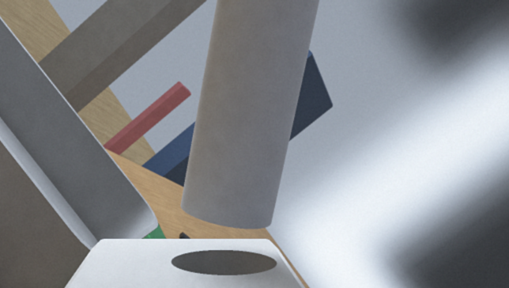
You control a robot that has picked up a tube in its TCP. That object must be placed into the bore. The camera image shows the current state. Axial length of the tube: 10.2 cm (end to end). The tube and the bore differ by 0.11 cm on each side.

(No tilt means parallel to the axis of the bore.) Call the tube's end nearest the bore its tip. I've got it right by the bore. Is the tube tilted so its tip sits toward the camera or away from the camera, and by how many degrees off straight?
Tip away from the camera, 6°

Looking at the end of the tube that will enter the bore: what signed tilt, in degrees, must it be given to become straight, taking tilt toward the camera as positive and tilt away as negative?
6°

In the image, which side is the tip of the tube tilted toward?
Left

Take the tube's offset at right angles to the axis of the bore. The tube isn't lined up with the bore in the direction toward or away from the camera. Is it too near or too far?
Too far

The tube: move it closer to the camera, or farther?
Closer
